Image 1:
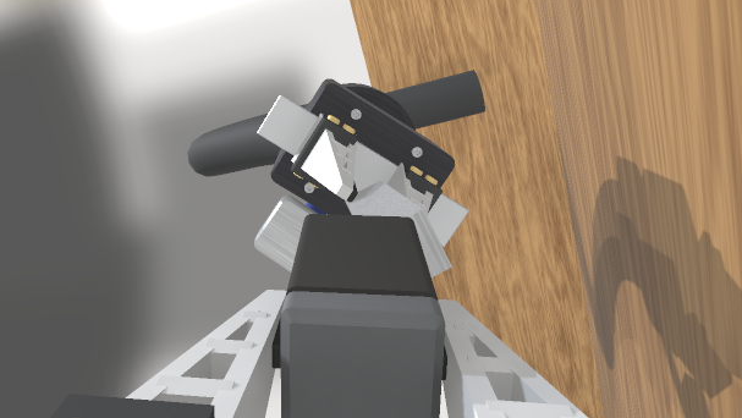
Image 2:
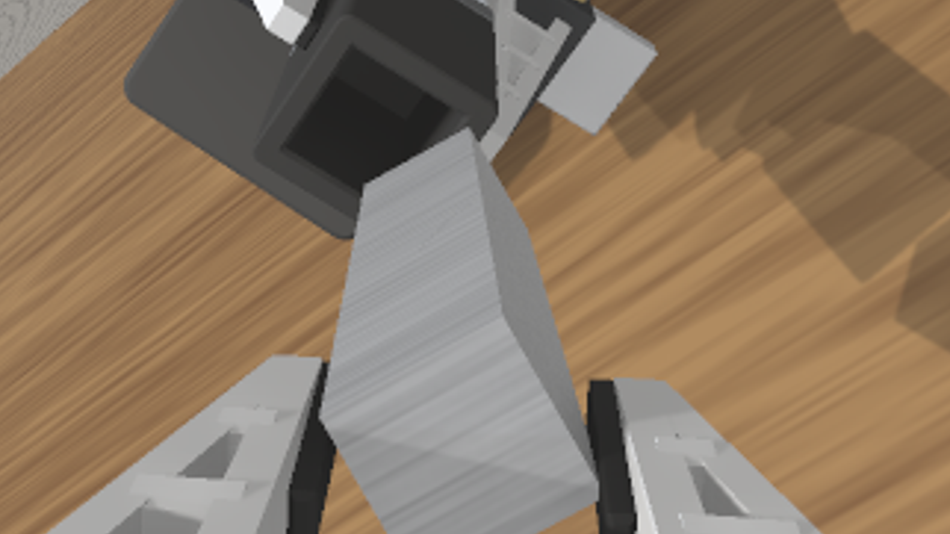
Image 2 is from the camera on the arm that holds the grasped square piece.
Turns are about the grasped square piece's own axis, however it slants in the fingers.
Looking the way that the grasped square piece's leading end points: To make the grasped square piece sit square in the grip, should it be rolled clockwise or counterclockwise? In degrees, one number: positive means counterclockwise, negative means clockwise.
-31.9
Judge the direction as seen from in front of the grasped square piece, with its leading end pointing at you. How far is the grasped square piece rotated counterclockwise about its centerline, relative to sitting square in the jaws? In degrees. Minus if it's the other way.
-31.9
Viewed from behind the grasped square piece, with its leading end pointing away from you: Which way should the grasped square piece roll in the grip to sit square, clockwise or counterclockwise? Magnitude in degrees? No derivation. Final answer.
31.9° clockwise
